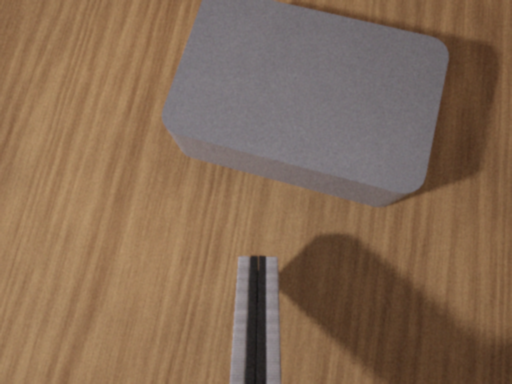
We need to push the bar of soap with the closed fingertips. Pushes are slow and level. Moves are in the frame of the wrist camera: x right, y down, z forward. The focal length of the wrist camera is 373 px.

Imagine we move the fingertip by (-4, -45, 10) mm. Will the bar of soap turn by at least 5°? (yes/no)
yes

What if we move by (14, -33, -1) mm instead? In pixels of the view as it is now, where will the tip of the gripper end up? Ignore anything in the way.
(304, 166)

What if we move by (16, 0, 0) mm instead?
(311, 272)

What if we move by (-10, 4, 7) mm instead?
(226, 279)

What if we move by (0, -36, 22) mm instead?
(258, 161)

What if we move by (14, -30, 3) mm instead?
(303, 176)
